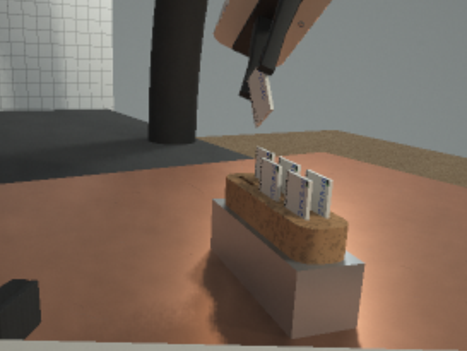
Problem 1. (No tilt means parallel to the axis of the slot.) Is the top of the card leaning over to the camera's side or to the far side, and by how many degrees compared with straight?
To the far side, 31.2 degrees.
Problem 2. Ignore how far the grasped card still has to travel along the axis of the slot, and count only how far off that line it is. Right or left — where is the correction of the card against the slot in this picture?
Left
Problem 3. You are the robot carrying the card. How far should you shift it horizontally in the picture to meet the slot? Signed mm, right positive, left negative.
-8 mm
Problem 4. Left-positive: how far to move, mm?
8 mm
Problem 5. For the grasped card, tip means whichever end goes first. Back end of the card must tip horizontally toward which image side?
Right
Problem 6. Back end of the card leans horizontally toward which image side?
Left
